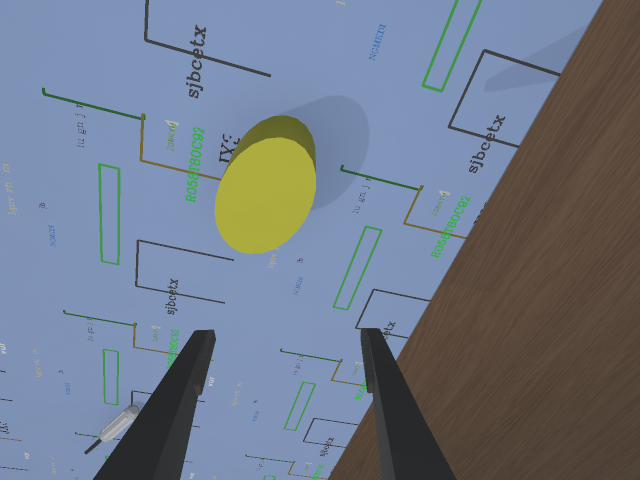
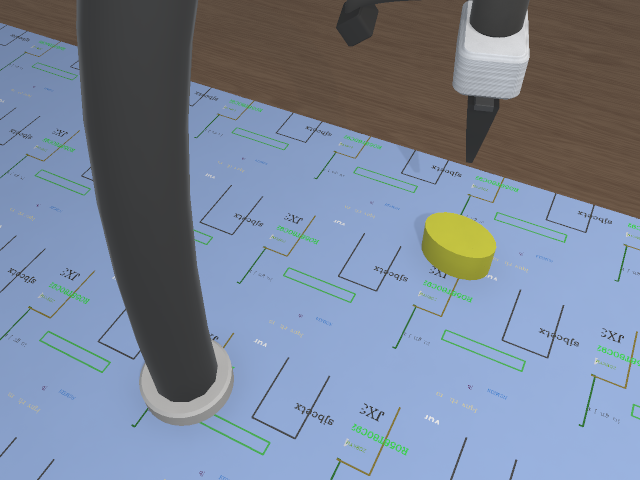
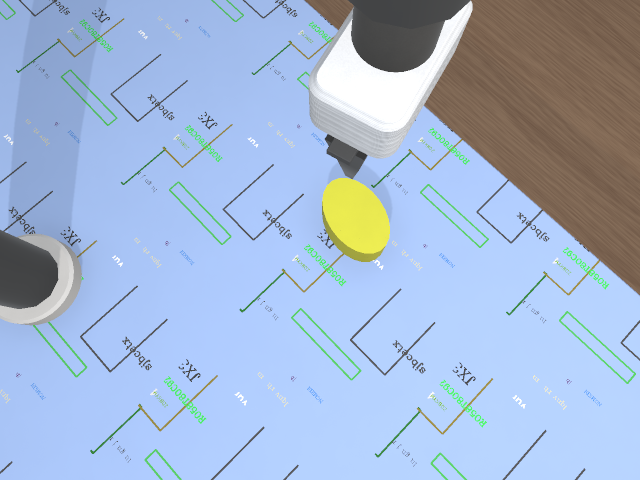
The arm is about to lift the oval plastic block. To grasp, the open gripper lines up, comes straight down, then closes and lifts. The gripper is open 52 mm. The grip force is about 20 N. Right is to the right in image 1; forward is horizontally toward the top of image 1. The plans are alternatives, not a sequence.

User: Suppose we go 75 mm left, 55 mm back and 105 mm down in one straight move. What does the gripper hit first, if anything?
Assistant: Nothing

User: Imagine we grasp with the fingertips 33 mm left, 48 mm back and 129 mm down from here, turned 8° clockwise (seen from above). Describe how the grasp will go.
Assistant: It slips out as the fingers close.

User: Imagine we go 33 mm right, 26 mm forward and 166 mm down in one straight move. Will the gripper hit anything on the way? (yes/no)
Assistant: yes
